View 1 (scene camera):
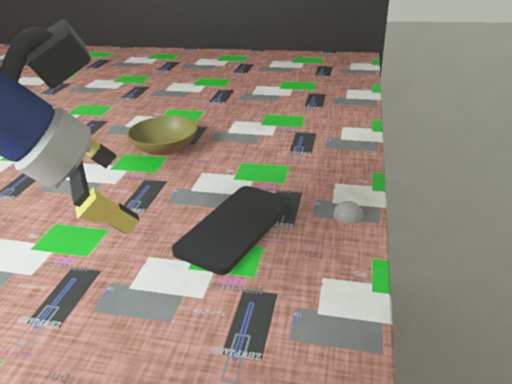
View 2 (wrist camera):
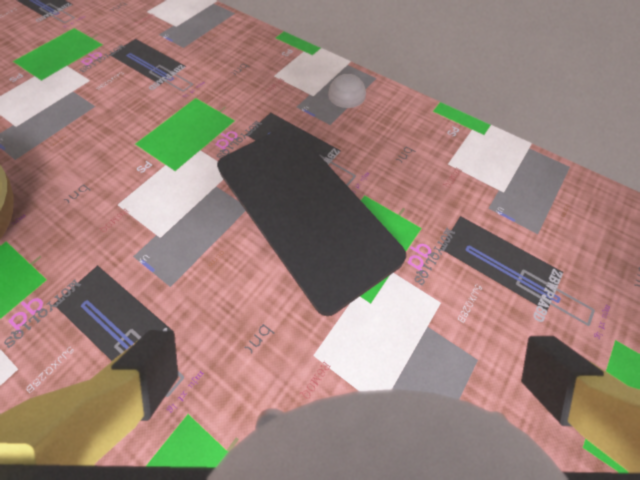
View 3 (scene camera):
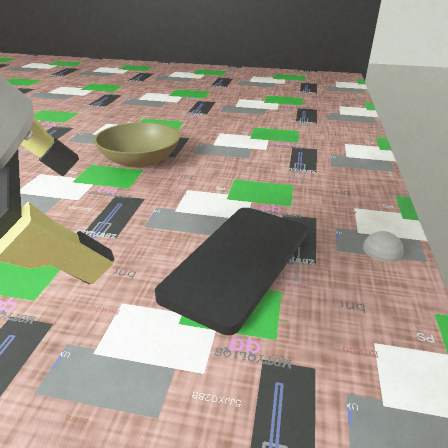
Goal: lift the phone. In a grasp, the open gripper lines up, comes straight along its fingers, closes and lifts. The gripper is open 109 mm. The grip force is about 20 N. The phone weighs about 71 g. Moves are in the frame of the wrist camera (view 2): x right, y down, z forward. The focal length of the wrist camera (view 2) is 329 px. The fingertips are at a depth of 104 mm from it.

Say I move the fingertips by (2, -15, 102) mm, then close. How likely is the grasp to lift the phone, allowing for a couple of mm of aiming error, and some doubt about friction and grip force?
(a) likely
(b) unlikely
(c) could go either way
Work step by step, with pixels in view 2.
Open fingertips: (251, 273) and (425, 275)
Their height above the table: 10 mm
Way in: clear.
The fingers overlap it by 4 mm from their tips.
They meet a corner or a slope.
That's too steep for friction to hold.
Answer: b
